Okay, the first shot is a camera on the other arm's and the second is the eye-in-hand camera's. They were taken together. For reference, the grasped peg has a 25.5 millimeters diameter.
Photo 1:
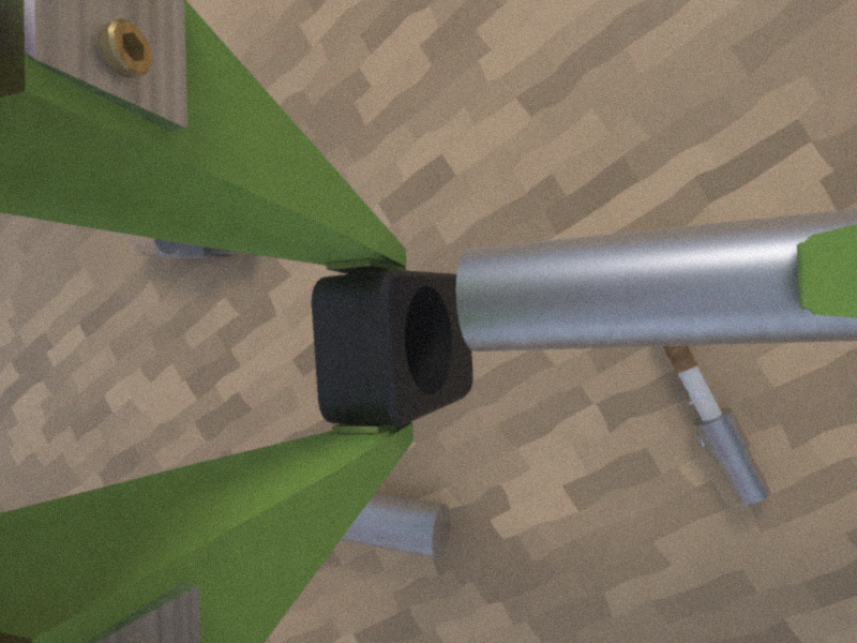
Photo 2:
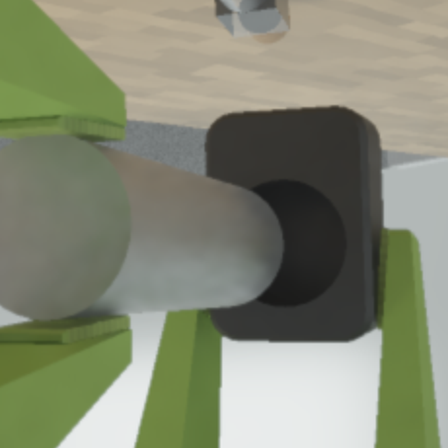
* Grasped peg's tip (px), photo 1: (474, 300)
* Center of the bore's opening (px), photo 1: (430, 340)
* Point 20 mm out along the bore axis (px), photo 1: (504, 337)
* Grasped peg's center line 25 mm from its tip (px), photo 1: (577, 293)
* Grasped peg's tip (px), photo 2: (224, 245)
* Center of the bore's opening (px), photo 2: (282, 243)
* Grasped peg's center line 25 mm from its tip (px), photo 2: (185, 241)
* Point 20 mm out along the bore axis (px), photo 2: (258, 244)
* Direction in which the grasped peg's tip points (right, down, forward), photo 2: [0.35, 0.10, 0.93]
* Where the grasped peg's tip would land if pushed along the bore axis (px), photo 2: (240, 244)
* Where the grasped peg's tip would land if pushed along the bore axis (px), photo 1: (427, 303)
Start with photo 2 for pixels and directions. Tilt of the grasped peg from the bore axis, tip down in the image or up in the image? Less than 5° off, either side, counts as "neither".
neither
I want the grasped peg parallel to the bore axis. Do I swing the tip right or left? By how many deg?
0°
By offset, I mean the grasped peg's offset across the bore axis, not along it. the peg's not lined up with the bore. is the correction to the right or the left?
to the right
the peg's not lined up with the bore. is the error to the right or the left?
to the left
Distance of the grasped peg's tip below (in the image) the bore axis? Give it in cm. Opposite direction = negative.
+0.04
